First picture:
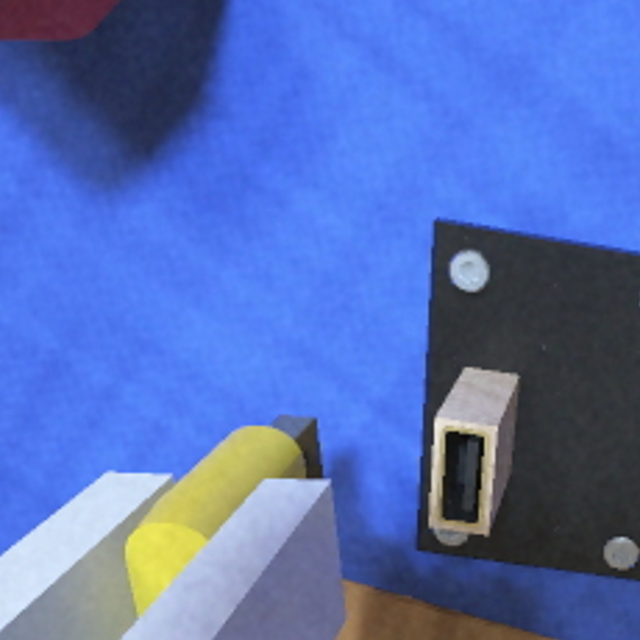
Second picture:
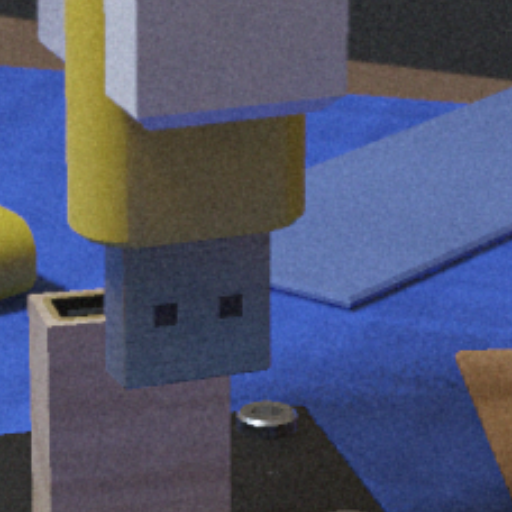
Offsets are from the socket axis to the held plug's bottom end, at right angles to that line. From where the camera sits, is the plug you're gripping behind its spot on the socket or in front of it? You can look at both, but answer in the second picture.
In front

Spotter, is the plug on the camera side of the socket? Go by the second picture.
Yes

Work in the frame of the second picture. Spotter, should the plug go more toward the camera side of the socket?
No

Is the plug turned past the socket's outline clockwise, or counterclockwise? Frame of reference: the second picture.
counterclockwise

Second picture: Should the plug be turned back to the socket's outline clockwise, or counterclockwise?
clockwise

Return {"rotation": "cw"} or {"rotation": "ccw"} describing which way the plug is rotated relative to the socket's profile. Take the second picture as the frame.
{"rotation": "ccw"}

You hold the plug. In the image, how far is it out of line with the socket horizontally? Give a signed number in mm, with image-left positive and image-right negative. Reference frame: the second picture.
-5 mm

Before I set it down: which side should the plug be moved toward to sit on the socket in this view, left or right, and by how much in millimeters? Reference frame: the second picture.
Left, 5 millimeters

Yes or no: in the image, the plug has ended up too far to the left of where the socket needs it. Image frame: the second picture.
No
